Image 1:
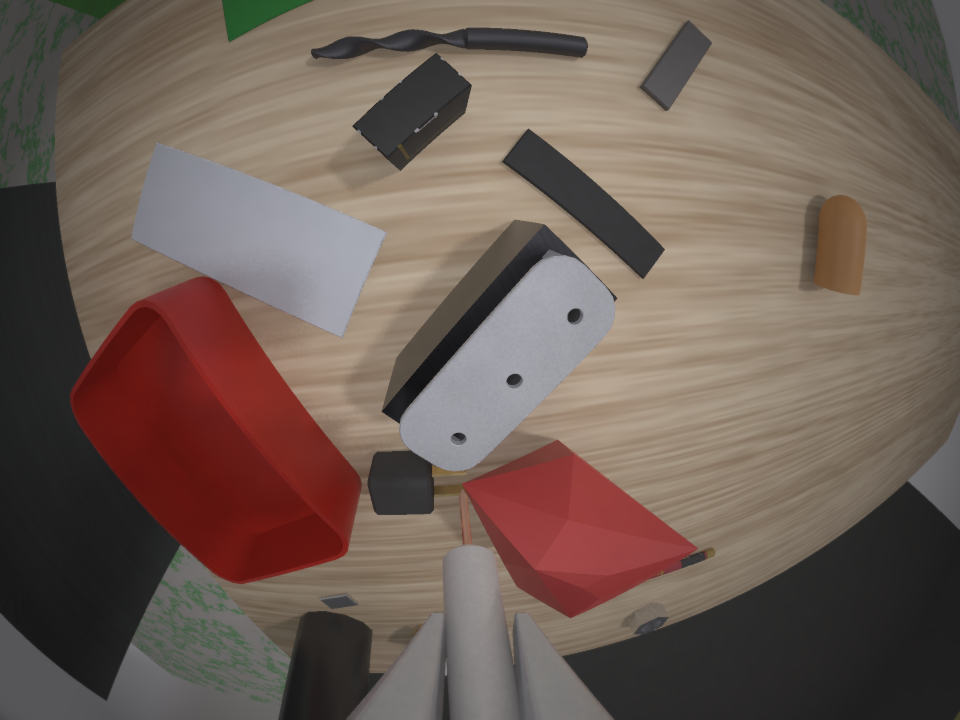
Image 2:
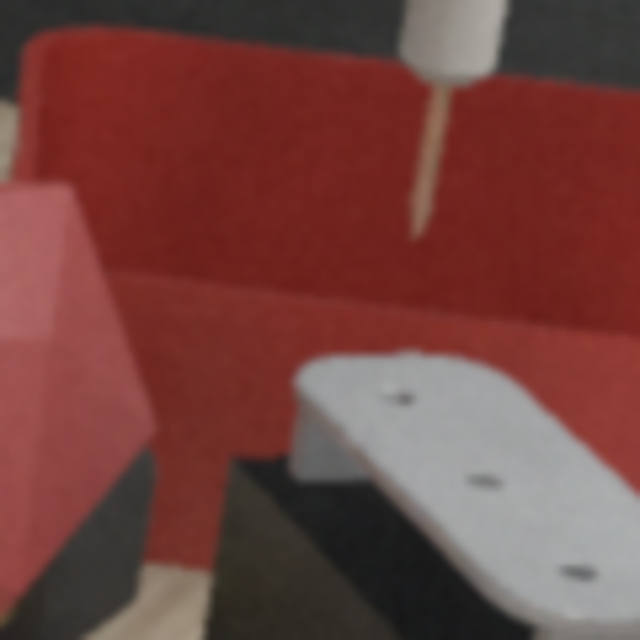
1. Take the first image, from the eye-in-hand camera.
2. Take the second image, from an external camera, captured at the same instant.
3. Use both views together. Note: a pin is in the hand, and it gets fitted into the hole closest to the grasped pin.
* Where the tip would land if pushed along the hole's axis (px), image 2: (388, 393)
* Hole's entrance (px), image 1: (458, 439)
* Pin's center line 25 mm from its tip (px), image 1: (470, 574)

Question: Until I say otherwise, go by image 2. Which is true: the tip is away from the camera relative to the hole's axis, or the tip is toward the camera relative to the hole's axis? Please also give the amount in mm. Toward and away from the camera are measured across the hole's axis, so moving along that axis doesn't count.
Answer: 0.4 mm away
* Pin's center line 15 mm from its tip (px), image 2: (437, 114)
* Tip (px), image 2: (415, 236)
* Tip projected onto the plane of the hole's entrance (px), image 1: (458, 442)
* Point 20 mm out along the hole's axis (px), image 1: (462, 487)
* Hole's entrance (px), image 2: (396, 396)

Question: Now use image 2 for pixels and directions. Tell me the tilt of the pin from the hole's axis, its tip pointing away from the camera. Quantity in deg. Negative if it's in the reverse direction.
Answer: 0
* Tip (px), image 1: (462, 489)
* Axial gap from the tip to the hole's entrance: 19.8 mm
